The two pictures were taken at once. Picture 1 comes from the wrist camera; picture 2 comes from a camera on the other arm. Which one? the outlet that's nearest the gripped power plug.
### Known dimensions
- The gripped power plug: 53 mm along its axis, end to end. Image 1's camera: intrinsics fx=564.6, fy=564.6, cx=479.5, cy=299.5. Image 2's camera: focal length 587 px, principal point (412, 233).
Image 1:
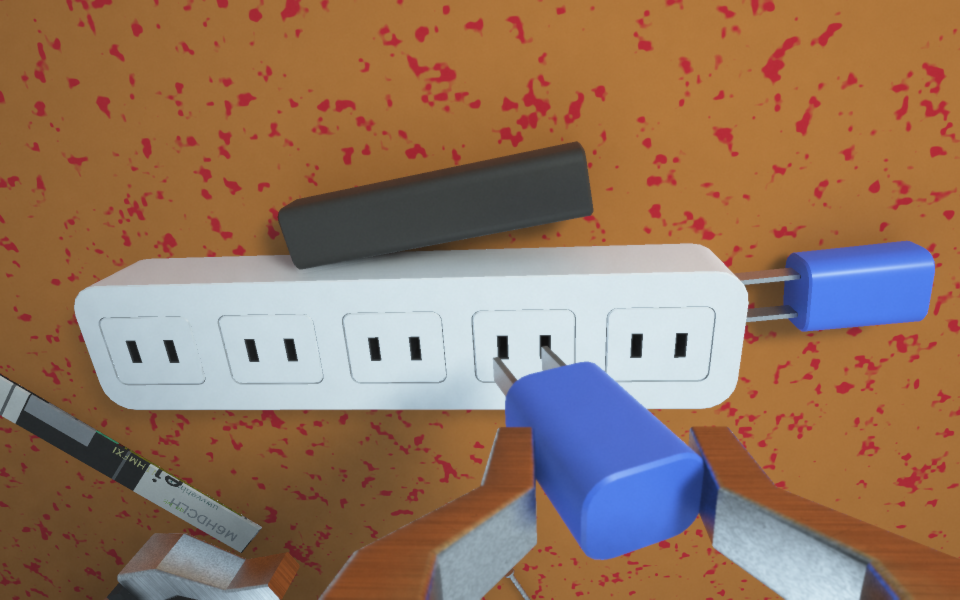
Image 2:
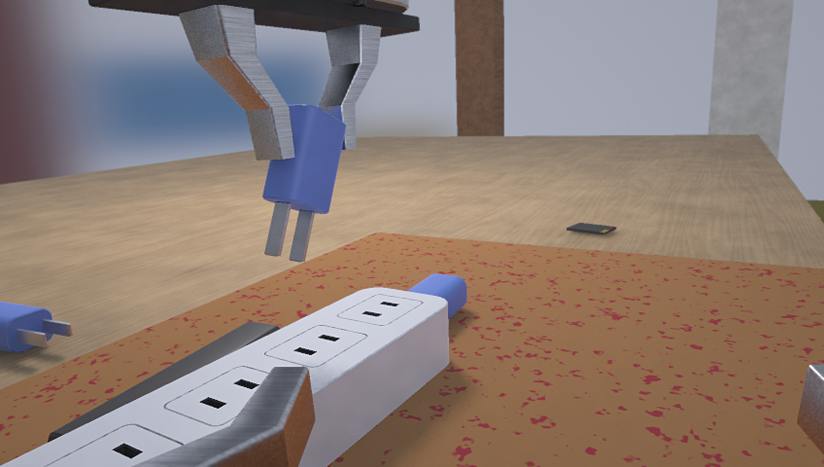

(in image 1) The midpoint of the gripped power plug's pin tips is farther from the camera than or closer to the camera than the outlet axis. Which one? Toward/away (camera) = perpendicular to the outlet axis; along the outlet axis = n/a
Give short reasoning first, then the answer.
Image 1: tip at (520, 362), outlet at (523, 347)
Image 2: tip at (284, 258), outlet at (317, 344)
Let g be the gap along the axis, d the offset away from image 1's camera, and s the offset to the right in image 1
s ≈ -1.0 mm
In image 1 it looks 3.7 mm out along the axis: 0.46 g + 0.89 d + 0.01 s = 3.7
In image 2 it looks 30.6 mm out along the axis: 0.92 g - 0.28 d + 0.28 s = 30.6
Solving: g = 30.1 mm, d = -11.4 mm
Answer: closer
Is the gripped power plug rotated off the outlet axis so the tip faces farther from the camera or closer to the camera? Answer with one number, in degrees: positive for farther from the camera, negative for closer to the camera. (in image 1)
1
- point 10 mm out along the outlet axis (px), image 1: (523, 363)
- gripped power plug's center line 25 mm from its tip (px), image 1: (567, 417)
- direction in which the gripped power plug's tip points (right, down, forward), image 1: [-0.33, -0.35, 0.88]
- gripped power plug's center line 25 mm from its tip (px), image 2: (299, 189)
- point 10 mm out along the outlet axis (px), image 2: (315, 317)
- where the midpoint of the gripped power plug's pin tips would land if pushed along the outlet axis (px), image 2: (292, 339)
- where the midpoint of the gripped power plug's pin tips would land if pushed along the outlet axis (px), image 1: (521, 312)
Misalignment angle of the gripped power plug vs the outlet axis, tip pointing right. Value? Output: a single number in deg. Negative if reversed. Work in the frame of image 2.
-16
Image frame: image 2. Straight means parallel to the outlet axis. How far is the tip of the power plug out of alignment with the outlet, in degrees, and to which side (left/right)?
16 degrees, left
